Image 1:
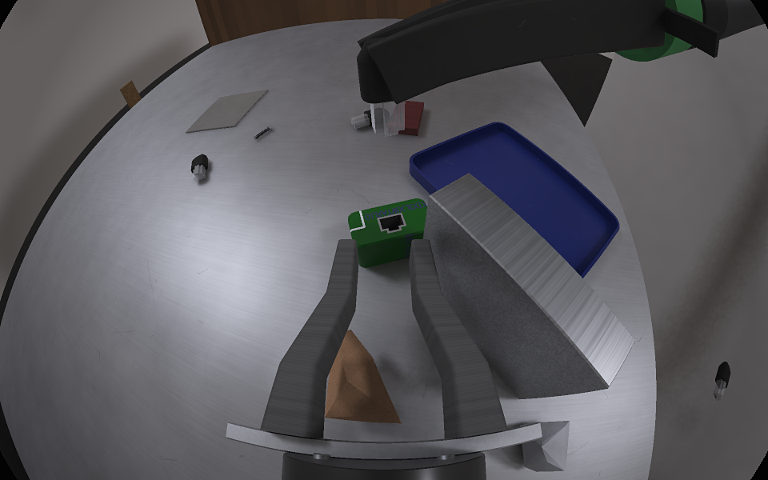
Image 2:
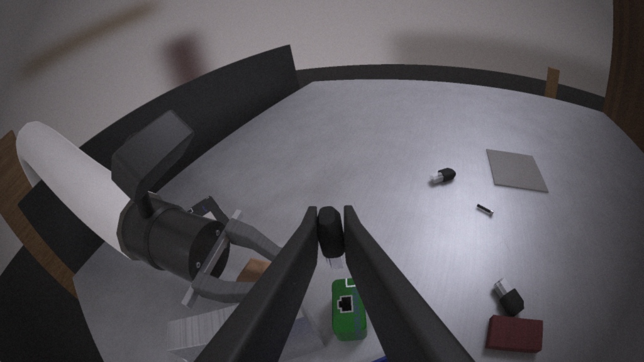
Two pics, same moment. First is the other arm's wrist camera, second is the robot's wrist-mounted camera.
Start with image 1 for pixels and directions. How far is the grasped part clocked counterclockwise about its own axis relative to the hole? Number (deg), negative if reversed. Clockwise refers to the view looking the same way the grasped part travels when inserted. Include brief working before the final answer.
Across its tip, its midline runs from [373, 130] to [402, 125]
Matched to the hole, that would run from [373, 130] to [402, 125]
So it's rolled about 0°
Final answer: 0
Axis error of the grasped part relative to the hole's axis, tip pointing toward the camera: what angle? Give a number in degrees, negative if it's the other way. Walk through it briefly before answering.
Tip at [388, 128]
10 mm back along its center line: [387, 106]
If it were straight, that would be at [387, 106]
The difference has a component of 0.0 px away from the camera
At about 1.26 px/mm, that's 0.0 / 1.26 = 0.0 mm
Its top leans asin(0.0 / 10) = 0° that way
Final answer: 0
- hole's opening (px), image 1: [391, 221]
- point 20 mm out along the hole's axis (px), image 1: [390, 198]
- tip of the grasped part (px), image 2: [337, 260]
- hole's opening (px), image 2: [346, 303]
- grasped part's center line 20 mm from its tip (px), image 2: [332, 238]
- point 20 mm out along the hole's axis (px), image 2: [343, 292]
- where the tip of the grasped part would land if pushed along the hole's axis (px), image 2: [347, 304]
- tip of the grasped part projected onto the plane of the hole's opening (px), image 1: [391, 220]
